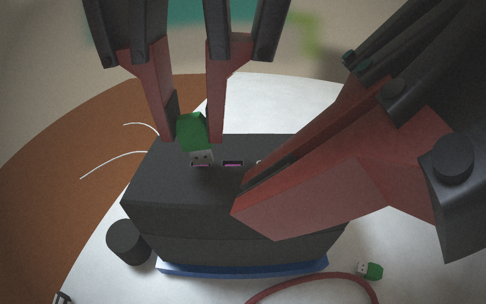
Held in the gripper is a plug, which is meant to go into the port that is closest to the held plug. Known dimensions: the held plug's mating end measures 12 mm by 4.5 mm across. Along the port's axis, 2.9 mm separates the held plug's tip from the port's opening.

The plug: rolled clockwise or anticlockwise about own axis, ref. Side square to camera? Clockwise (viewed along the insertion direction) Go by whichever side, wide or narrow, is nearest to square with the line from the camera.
clockwise
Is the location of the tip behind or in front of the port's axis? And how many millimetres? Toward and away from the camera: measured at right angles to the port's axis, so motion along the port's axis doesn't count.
3.1 mm in front
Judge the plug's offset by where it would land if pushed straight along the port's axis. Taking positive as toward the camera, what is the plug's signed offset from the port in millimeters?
+3.1 mm
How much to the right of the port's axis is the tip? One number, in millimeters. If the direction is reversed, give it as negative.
2.0
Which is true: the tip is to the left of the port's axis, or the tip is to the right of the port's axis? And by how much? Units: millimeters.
2.0 mm right
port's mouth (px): (200, 163)
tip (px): (204, 162)
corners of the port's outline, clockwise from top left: (191, 160), (211, 160), (210, 165), (190, 165)
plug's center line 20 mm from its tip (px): (194, 134)
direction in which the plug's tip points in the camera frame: [0.14, 0.78, 0.62]
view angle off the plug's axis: 52 degrees
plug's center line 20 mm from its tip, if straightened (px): (199, 132)
